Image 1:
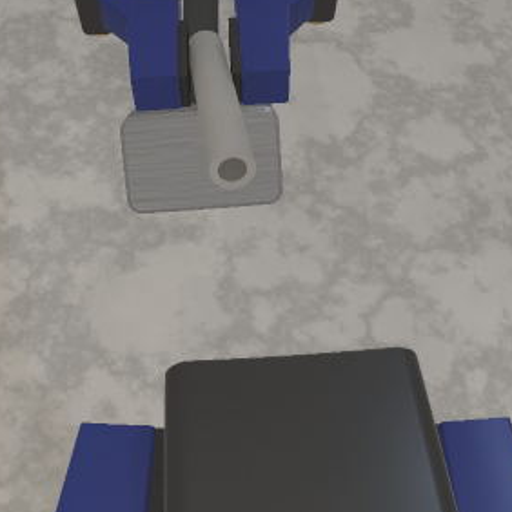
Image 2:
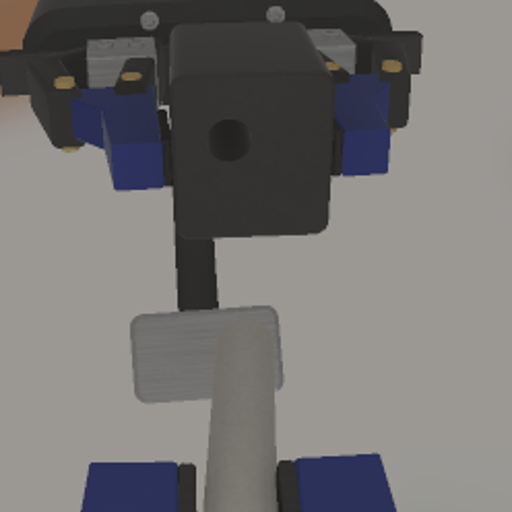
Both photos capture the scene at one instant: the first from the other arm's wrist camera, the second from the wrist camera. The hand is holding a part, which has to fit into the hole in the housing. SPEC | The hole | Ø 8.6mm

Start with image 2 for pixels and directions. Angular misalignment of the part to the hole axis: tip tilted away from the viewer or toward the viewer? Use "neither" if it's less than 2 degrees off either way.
away
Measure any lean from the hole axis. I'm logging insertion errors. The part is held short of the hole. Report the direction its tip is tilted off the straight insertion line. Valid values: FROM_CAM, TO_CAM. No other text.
FROM_CAM
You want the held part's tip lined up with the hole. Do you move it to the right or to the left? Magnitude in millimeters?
1.9 mm right
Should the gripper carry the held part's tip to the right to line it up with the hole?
yes
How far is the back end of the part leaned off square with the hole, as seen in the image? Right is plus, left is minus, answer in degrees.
-4.4°
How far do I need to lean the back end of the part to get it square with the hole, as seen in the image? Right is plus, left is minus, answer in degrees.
4.4°
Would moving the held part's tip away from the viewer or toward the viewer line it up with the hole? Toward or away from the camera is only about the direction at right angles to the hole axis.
toward
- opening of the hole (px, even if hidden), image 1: (255, 442)
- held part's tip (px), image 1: (232, 169)
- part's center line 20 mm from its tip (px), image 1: (219, 111)
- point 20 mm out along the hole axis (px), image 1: (245, 333)
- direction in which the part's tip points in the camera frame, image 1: [0.16, 0.57, -0.81]
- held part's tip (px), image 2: (244, 343)
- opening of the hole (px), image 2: (229, 140)
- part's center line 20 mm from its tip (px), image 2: (242, 434)
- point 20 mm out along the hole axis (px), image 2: (236, 188)
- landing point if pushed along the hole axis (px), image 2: (226, 196)
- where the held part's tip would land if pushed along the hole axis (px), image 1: (250, 398)
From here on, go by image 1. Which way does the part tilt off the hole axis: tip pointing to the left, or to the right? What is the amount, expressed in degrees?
4.9 degrees right
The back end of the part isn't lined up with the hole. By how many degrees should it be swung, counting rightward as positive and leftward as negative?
+4.9°
